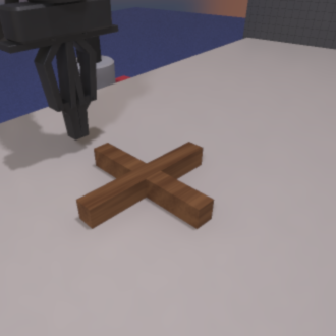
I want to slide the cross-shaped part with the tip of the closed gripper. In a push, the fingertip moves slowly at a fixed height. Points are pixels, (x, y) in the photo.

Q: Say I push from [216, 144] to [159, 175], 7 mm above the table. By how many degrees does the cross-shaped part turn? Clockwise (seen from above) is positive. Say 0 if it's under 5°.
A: 0
